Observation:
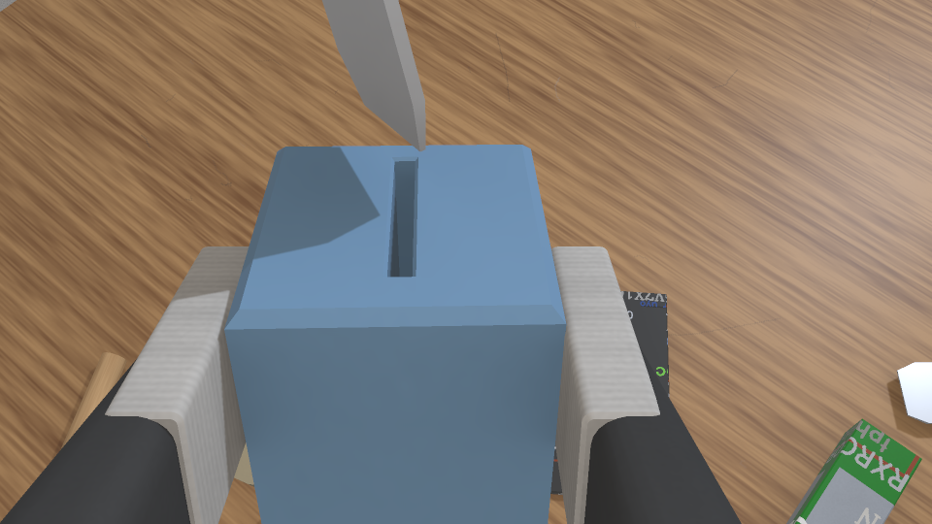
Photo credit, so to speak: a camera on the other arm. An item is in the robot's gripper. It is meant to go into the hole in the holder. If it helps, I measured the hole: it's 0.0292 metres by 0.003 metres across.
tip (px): (393, 125)
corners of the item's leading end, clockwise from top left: (364, 105), (369, 103), (425, 149), (420, 151)
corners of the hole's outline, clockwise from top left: (394, 158), (415, 158), (412, 274), (386, 274)
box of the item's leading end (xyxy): [364, 103, 425, 151]
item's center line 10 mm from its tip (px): (373, 59)
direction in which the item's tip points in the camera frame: [0.22, 0.80, 0.56]
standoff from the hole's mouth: 7 mm
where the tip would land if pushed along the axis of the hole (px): (395, 170)

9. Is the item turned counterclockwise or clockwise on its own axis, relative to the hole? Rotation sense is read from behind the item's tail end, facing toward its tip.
counterclockwise

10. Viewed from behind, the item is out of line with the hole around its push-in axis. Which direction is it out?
Counterclockwise

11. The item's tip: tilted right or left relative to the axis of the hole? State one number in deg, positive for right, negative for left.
13

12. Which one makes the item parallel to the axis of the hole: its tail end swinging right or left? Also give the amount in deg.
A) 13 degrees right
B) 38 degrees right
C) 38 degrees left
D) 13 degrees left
A

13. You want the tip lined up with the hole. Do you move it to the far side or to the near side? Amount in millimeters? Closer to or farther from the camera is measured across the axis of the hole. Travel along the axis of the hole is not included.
11 mm to the near side
